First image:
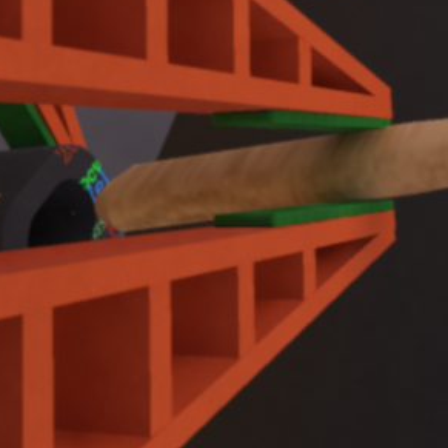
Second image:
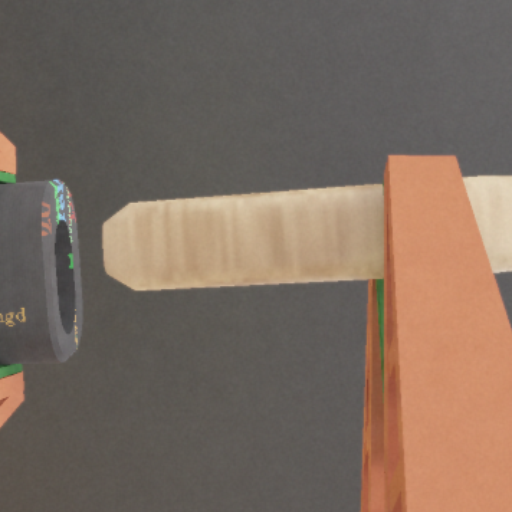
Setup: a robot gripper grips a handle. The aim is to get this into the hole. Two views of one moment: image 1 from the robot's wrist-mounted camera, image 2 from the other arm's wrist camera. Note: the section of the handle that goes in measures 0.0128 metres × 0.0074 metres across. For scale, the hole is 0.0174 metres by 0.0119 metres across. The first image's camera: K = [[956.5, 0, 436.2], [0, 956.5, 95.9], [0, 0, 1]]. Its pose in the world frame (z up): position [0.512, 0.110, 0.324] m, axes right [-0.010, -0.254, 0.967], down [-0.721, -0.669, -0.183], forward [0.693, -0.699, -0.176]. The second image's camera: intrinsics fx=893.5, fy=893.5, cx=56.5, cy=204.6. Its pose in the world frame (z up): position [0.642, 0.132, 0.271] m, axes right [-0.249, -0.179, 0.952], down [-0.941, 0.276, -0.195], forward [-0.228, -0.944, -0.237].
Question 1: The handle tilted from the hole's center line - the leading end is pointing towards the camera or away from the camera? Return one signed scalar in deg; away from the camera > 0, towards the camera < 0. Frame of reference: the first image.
1
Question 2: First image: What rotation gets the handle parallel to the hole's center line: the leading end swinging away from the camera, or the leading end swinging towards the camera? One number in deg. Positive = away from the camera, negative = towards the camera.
-1
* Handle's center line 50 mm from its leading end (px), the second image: [476, 225]
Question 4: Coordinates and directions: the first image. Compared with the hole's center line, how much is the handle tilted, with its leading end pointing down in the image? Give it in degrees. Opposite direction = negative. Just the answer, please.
3
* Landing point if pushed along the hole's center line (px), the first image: [71, 203]
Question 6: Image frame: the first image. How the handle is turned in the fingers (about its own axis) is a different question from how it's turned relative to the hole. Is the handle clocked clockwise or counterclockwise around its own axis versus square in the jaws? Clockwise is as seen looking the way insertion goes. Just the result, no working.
Counterclockwise
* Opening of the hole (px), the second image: [65, 276]
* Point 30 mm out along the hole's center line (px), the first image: [237, 214]
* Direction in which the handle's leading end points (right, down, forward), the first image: [-0.94, 0.15, 0.30]
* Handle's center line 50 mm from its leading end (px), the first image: [409, 158]
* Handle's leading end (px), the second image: [106, 248]
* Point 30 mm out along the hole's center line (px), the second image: [270, 266]
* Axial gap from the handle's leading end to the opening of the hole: 7 mm
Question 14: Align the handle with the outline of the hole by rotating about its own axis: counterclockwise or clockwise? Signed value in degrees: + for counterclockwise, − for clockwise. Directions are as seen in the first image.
8
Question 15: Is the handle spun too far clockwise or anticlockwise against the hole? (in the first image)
clockwise
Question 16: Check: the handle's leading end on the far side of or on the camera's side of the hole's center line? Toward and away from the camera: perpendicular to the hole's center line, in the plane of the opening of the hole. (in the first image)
Far side
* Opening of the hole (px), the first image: [63, 228]
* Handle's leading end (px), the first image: [109, 200]
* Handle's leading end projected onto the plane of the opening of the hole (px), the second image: [61, 250]
